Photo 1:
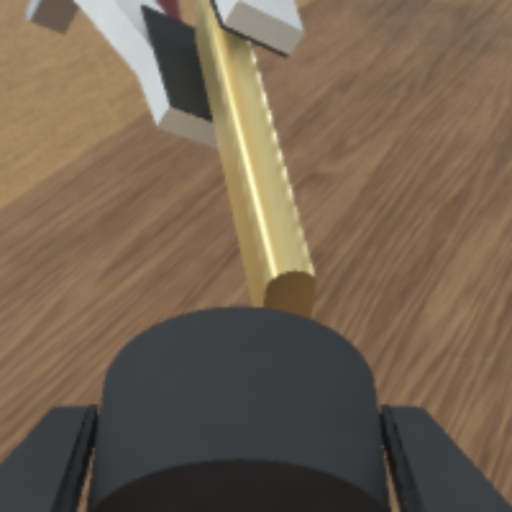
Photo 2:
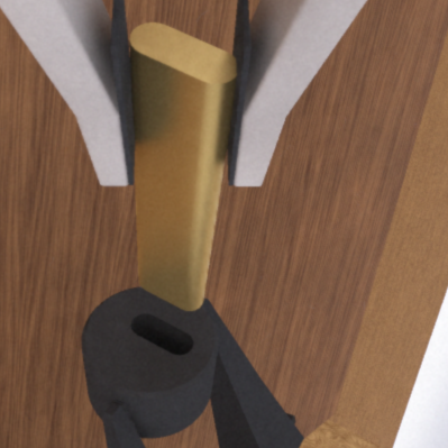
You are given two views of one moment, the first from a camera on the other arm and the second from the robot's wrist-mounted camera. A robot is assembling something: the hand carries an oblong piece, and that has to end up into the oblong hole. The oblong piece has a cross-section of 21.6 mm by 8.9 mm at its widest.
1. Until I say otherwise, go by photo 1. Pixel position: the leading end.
(287, 311)
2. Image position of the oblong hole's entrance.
(257, 384)
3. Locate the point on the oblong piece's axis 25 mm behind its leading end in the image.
(262, 210)
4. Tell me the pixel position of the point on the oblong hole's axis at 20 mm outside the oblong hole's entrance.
(256, 297)
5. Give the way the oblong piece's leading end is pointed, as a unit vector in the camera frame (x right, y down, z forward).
[0.18, 0.79, -0.59]
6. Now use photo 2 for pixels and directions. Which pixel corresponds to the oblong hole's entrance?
(162, 333)
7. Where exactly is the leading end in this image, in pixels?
(171, 288)
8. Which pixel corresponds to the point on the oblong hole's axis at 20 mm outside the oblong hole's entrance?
(163, 294)
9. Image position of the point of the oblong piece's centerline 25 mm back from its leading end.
(173, 244)
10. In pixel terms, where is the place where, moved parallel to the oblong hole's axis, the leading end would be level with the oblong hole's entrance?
(169, 321)
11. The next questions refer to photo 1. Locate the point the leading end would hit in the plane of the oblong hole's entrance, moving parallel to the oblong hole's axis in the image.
(290, 387)
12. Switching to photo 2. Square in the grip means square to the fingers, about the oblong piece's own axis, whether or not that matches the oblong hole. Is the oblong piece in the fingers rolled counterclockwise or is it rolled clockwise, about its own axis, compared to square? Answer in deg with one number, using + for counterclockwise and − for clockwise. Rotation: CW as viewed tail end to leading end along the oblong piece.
-30
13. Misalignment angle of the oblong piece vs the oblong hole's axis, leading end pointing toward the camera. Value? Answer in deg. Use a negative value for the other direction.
-11
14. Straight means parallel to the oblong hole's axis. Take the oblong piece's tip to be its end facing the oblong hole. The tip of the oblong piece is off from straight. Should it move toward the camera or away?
toward
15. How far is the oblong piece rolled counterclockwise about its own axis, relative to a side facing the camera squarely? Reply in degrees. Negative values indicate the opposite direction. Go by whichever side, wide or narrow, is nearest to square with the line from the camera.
-27
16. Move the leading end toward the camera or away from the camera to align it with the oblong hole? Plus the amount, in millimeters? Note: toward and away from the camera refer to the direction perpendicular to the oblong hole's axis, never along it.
4.9 mm toward
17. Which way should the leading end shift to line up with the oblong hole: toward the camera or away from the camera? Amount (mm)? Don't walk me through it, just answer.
4.9 mm toward
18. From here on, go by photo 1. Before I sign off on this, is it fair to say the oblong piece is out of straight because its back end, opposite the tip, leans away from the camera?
No
